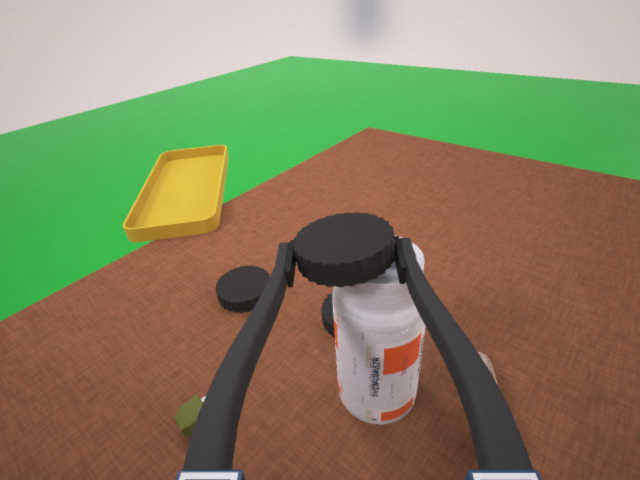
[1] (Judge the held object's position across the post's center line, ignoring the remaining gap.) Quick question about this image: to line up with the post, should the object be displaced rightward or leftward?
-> It should be displaced rightward.
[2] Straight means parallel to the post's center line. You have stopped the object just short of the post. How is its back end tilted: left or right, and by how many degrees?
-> Left, 6°
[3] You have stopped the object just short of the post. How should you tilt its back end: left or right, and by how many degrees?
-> Right, 6°
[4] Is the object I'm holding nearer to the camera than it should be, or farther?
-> It's nearer than it should be.
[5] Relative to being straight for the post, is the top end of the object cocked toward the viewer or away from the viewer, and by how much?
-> Away from the viewer, 5°
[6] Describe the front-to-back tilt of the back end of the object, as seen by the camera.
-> Leaning away from the camera
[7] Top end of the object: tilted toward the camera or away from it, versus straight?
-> Away
